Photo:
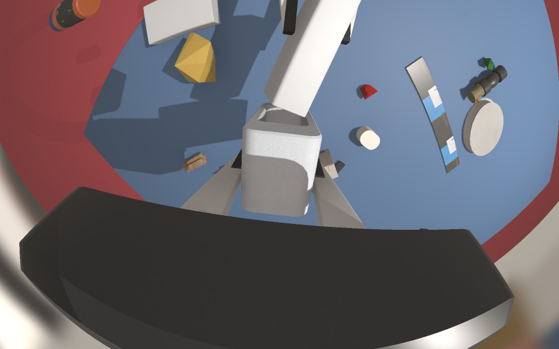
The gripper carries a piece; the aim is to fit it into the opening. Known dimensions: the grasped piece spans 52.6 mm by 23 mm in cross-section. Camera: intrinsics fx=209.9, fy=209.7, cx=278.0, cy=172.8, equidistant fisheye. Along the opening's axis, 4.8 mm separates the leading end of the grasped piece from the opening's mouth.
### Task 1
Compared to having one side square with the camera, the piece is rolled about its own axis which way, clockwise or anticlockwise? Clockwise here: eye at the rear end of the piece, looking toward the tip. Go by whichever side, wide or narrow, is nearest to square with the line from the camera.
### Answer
Anticlockwise
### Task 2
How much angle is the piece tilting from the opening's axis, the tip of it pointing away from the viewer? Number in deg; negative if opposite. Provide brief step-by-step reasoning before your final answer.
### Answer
If it were straight, the piece would be seen about 82° from end-on
It's seen about 82° from end-on
Its rear end leans 82 - 82 = 0°
Answer: 0
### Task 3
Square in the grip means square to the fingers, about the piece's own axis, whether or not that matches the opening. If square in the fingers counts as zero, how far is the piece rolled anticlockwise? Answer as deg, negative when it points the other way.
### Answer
+8
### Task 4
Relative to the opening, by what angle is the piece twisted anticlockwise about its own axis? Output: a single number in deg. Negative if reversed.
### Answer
+13
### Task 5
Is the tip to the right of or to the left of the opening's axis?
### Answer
Left
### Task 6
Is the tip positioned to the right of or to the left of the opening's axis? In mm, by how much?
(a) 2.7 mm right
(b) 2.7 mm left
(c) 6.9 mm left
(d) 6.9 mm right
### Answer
b
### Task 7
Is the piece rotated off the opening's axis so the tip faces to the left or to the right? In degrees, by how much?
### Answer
17° left
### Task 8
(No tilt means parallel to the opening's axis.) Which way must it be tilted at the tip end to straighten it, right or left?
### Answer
right
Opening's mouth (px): (284, 113)
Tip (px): (281, 102)
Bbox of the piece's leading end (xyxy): [263, 90, 305, 117]
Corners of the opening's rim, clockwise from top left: (267, 104), (302, 108), (309, 126), (256, 120)
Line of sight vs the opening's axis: 79°
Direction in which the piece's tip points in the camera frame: [-0.39, 0.81, 0.43]
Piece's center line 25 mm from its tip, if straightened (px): (285, 67)
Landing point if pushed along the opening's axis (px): (280, 108)
